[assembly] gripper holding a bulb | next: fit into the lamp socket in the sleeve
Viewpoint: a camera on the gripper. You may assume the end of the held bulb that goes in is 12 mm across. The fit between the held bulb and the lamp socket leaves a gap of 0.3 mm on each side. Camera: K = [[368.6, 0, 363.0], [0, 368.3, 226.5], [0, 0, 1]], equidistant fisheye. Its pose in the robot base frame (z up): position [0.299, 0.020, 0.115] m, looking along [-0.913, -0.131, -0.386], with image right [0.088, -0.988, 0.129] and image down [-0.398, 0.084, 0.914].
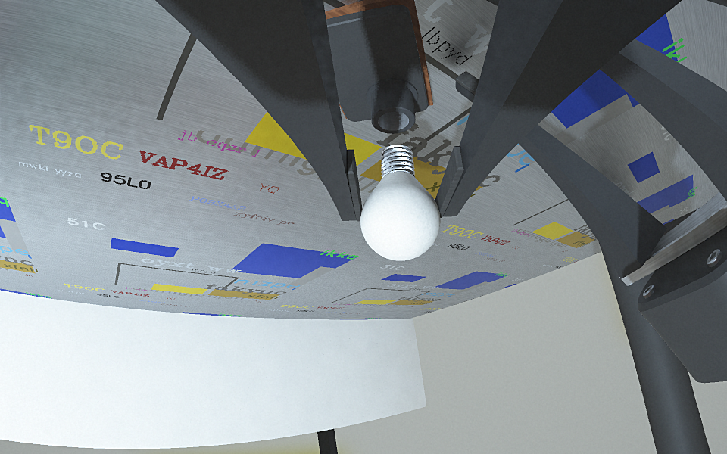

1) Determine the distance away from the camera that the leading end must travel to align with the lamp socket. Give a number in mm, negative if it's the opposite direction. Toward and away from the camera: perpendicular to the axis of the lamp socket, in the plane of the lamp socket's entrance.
5.0
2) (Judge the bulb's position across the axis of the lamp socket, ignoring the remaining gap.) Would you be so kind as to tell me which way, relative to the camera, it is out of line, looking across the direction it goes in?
Toward the camera
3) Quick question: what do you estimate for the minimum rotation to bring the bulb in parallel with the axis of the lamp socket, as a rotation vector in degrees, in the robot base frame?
[1, -4, 0]
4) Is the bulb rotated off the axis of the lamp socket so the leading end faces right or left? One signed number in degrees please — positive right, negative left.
0
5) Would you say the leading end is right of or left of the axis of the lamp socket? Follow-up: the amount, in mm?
Right, 0.4 mm
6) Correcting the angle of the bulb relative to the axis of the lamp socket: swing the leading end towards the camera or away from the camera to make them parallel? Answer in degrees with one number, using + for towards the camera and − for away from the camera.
4
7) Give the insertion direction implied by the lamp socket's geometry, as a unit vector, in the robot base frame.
[0.04, -0.11, -0.99]
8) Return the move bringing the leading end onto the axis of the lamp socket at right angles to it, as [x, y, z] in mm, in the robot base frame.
[-4.9, -0.6, -0.1]
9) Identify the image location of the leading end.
x=396, y=153
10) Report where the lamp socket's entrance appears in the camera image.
x=393, y=121
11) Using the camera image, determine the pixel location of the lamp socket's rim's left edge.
x=378, y=122
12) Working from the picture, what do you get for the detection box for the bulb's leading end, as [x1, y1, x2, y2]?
[381, 143, 412, 162]
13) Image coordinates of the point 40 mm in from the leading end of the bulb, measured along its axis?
x=401, y=256
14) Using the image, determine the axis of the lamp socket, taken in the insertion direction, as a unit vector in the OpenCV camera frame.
[-0.01, -0.93, 0.36]
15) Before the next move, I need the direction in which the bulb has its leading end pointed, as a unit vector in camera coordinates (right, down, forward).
[0.00, -0.91, 0.42]
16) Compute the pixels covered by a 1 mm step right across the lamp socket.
2.5
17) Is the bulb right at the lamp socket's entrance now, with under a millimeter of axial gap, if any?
No
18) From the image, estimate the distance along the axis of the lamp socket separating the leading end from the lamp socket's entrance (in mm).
18.6 mm
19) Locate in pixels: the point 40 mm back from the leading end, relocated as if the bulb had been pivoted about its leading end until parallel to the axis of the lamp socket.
x=402, y=258
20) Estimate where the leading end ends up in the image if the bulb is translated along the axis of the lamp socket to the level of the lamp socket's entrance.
x=394, y=114
